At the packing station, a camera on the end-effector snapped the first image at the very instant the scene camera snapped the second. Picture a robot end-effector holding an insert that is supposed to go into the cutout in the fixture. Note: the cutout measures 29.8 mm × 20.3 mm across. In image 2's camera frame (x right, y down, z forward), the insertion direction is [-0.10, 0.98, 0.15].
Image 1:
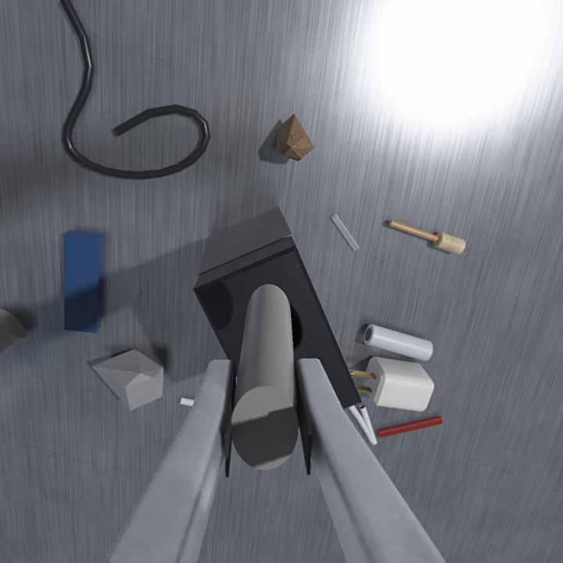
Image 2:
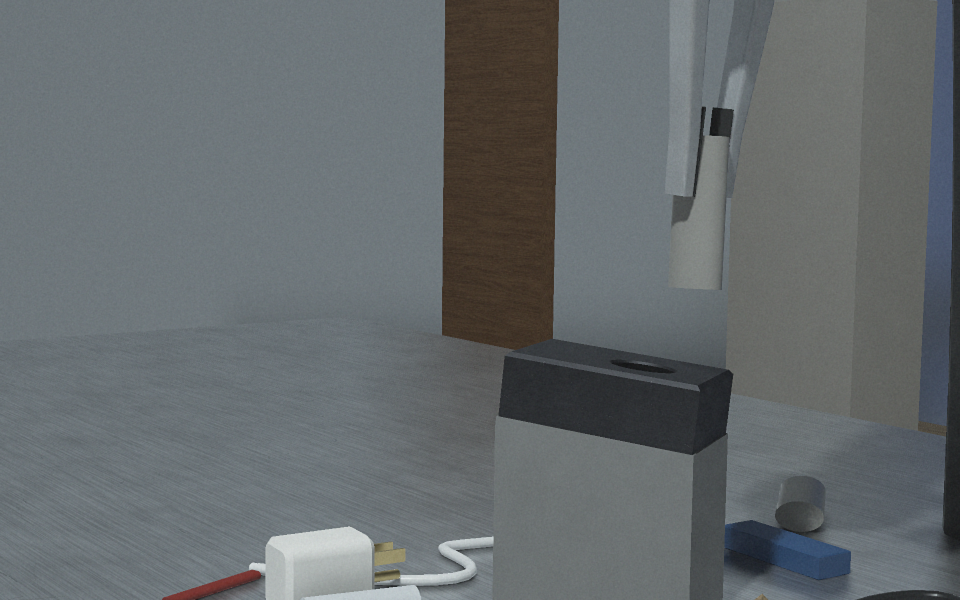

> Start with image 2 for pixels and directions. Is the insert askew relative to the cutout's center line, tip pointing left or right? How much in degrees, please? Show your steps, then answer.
Tip at (694, 288)
50 mm back along its center line: (700, 175)
If it were straight, that would be at (708, 175)
The difference has a component of 7.9 px left
At about 2.3 px/mm, that's 7.9 / 2.3 = 3.4 mm
Its tail end leans asin(3.4 / 50) = 4° that way, so its tip points right
Final answer: 4 degrees right
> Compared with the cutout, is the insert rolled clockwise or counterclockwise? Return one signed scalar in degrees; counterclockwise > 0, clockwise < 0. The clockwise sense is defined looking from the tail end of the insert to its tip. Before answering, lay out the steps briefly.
Across its tip, its midline runs from (671, 287) to (718, 289)
Matched to the cutout, that would run from (665, 287) to (724, 290)
So it's rolled about 24° clockwise
Final answer: -24
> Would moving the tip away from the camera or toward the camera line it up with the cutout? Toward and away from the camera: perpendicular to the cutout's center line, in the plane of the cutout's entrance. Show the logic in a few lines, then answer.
Image 2: tip at (694, 288), cutout at (643, 366)
Image 1: tip at (268, 315), cutout at (279, 325)
Let g be the gap along the axis, d the offset away from image 2's camera, and s the offset to the right in image 2
s ≈ 18.6 mm
In image 2 it looks 36.9 mm out along the axis: 0.98 g + 0.18 d = 36.9
In image 1 it looks -3.6 mm across the axis (right is positive): -0.85 d - 0.53 s = -3.6
Solving: g = 39.0 mm, d = -7.4 mm
Final answer: away
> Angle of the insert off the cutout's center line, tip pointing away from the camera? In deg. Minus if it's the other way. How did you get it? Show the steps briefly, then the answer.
If it were straight, the insert would be seen about 83° from end-on
It's seen about 89° from end-on
Its tail end leans 89 - 83 = 6° away from the camera, so its tip points toward the camera
Final answer: -6
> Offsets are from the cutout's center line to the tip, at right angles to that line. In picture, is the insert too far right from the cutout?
Yes
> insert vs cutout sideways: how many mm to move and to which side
18.6 mm, left
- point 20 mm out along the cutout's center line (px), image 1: (281, 341)
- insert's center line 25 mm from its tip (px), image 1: (267, 347)
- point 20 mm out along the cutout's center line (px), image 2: (648, 323)
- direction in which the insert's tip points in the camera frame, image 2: [-0.05, 1.00, 0.03]
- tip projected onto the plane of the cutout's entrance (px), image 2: (684, 374)
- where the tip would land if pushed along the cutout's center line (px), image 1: (266, 289)
